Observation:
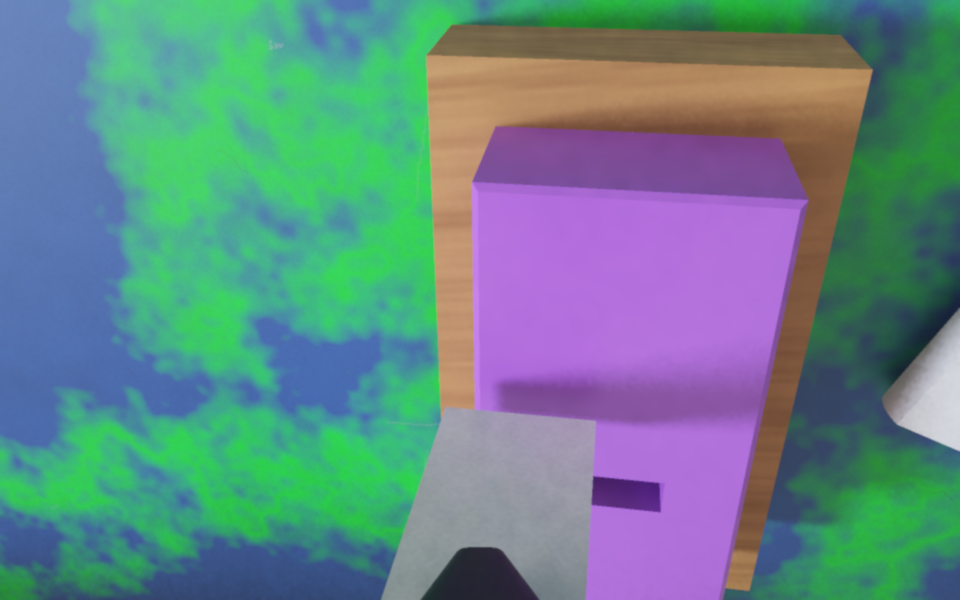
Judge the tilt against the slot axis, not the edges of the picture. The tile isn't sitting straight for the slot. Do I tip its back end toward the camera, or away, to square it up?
Away
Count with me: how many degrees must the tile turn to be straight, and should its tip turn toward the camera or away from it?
3 degrees, toward the camera.
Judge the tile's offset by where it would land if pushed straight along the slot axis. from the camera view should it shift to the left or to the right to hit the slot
to the right
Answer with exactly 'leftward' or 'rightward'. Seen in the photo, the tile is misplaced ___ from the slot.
leftward
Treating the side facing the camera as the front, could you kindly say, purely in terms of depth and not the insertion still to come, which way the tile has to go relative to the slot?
Toward the back
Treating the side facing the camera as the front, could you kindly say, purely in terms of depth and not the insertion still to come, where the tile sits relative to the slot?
In front of it
